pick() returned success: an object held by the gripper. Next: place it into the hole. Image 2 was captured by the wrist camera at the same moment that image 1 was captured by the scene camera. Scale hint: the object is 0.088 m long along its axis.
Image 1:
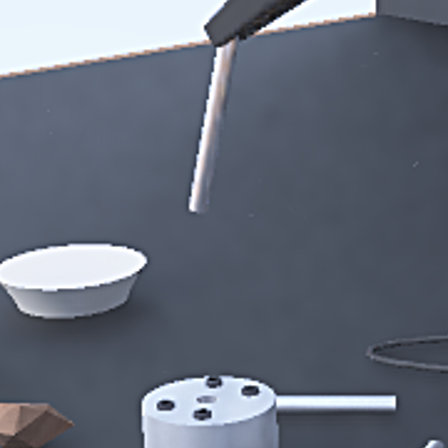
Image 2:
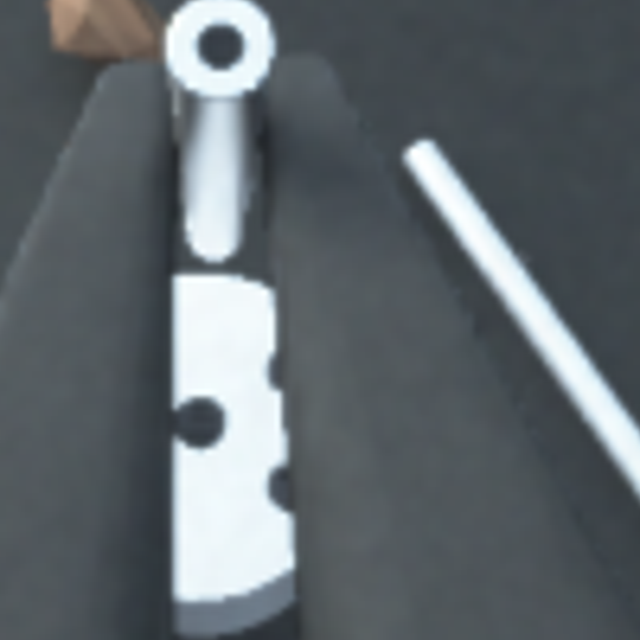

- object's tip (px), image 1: [198, 208]
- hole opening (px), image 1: [207, 399]
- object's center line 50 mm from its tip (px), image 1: [224, 63]
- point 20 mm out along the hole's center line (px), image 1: [204, 344]
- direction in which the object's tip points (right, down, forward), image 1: [-0.12, 0.84, 0.52]
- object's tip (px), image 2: [215, 230]
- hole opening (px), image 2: [200, 422]
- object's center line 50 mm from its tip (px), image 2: [217, 155]
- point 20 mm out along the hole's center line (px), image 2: [196, 378]
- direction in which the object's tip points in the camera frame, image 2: [-0.03, 0.29, 0.96]
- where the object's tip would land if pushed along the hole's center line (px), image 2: [223, 409]
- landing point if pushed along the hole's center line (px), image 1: [209, 395]

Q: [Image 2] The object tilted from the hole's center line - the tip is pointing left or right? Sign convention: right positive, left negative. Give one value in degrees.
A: 0

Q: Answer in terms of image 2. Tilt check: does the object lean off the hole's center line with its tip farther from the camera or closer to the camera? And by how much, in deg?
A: farther, 16°

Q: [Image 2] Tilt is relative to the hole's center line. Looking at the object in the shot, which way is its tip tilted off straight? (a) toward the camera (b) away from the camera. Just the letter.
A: b
